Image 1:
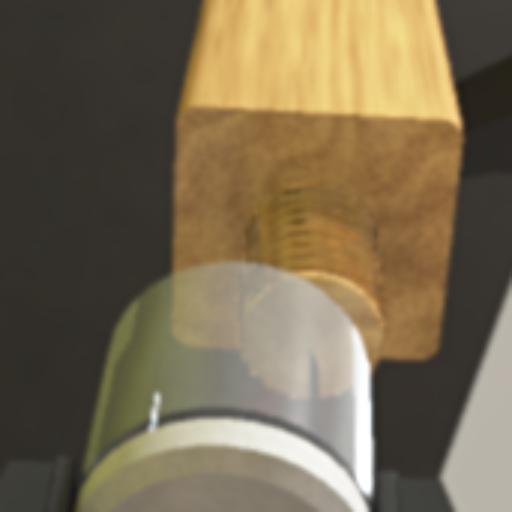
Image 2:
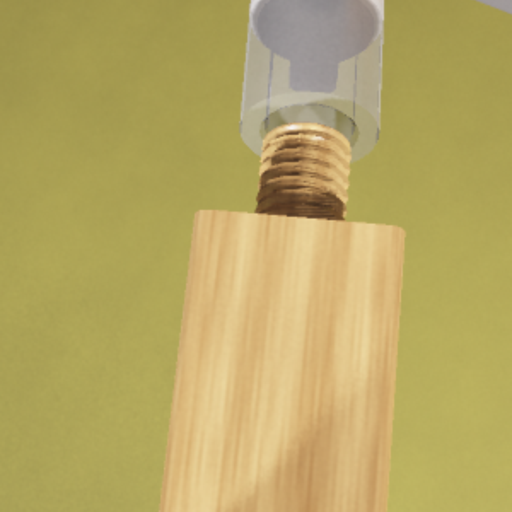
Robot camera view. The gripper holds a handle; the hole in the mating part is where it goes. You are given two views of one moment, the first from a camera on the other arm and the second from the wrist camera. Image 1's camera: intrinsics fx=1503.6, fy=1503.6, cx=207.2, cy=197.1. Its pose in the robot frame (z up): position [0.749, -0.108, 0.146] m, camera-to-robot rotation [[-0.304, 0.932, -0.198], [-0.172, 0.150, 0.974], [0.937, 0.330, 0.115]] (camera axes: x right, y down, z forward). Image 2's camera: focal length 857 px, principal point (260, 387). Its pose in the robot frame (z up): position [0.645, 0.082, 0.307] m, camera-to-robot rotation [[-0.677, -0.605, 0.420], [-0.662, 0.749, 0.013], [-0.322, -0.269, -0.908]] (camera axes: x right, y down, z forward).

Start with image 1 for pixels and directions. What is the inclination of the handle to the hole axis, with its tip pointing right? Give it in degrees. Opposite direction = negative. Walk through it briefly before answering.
Tip at (310, 340)
50 mm back along its center line: (312, 136)
If it were straight, that would be at (313, 127)
The difference has a component of 0.5 px left
At about 7.48 px/mm, that's 0.5 / 7.48 = 0.1 mm
Its tail end leans asin(0.1 / 50) = 0° that way
Answer: 0

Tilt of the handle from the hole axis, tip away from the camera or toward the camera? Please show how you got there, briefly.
Tip at (310, 340)
50 mm back along its center line: (312, 136)
If it were straight, that would be at (313, 127)
The difference has a component of 8.9 px away from the camera
At about 6.69 px/mm, that's 8.9 / 6.69 = 1.3 mm
Its tail end leans asin(1.3 / 50) = 1° that way, so its tip points toward the camera
Answer: Toward

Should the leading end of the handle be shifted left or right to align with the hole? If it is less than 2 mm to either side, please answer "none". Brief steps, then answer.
Tip at (310, 340), hole at (237, 371)
Gap along the axis ≈ 7.0 mm
Pushed straight in, it lands at (309, 379)
Its miss has a component of 72.9 px right
Scale that way ≈ 9.93 px/mm
Offset = 72.9 / 9.93 = 7.3 mm
Answer: Left
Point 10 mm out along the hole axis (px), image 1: (241, 316)
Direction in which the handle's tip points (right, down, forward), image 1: [-0.07, 0.46, -0.88]
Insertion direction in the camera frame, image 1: [-0.07, 0.49, -0.87]
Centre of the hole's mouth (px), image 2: (309, 133)
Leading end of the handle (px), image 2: (306, 145)
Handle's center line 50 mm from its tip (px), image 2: (281, 421)
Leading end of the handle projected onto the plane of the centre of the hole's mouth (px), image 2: (309, 110)
